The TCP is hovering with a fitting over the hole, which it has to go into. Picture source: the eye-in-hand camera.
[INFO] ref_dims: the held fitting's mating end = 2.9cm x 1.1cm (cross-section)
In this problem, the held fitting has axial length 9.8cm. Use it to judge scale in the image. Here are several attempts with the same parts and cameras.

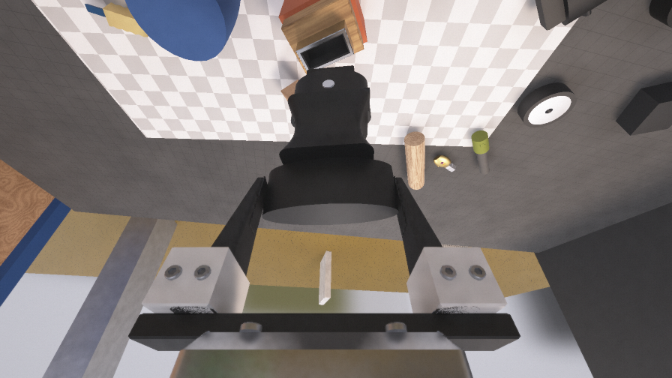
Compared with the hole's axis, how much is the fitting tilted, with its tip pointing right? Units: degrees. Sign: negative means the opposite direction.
-0.6

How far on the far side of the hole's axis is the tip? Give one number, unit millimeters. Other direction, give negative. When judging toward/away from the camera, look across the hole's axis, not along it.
+3.3

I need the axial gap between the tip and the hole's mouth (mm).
20.5

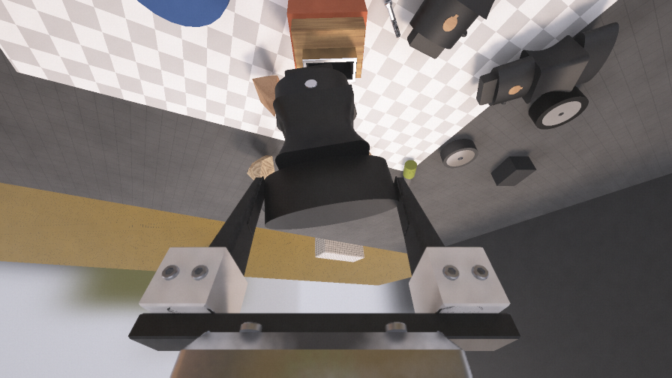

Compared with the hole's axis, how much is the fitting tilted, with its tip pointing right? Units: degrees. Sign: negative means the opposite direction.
-5.8

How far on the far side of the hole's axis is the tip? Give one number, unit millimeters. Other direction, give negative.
-5.2

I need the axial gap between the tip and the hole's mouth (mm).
10.7

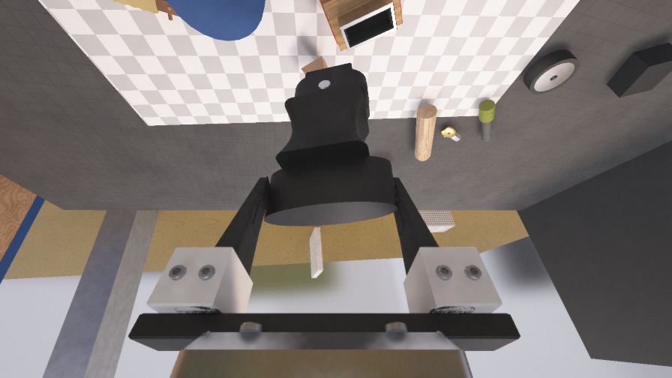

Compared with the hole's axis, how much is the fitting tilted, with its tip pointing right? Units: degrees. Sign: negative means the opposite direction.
+4.9

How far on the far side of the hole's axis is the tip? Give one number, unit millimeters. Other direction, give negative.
+3.1

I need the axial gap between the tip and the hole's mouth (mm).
29.5

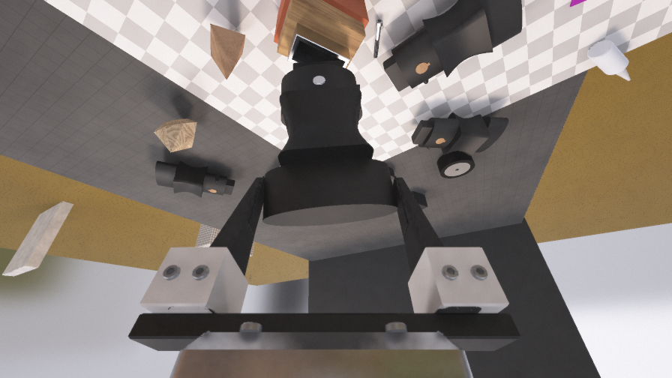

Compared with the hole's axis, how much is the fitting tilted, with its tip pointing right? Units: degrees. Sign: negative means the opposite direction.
-2.9

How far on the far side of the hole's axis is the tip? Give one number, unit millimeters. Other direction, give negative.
+2.0

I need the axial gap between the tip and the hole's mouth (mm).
6.3
